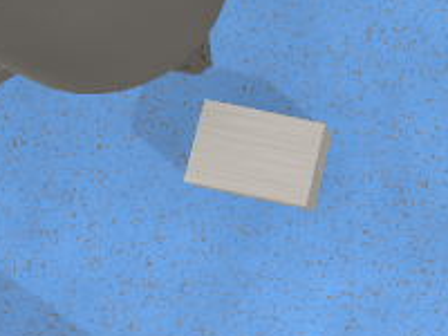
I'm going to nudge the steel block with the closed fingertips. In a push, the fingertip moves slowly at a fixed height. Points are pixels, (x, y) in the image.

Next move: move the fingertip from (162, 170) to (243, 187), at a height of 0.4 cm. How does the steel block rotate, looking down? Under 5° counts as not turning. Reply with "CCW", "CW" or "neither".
CCW
